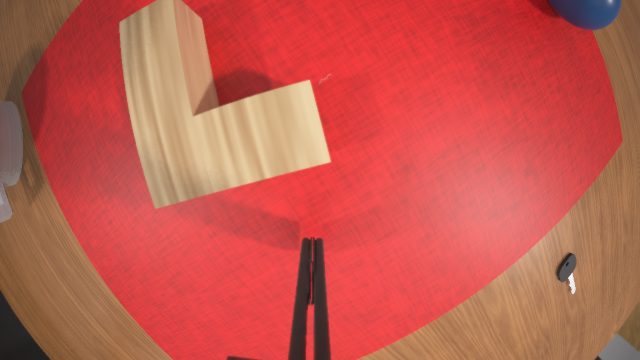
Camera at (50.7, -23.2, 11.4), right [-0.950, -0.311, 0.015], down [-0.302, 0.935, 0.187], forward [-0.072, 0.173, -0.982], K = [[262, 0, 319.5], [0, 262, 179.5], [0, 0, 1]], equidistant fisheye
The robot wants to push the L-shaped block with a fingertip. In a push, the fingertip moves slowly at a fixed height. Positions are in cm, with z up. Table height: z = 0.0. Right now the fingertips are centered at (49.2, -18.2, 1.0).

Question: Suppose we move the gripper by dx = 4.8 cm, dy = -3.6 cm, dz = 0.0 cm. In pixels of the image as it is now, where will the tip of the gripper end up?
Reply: (228, 140)

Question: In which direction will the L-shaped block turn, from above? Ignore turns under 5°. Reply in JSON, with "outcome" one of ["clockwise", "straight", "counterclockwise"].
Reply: {"outcome": "straight"}

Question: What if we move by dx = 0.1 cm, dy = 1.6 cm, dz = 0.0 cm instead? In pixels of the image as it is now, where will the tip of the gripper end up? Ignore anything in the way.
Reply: (300, 281)

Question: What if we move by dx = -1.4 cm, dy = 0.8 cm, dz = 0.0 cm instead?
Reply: (335, 274)
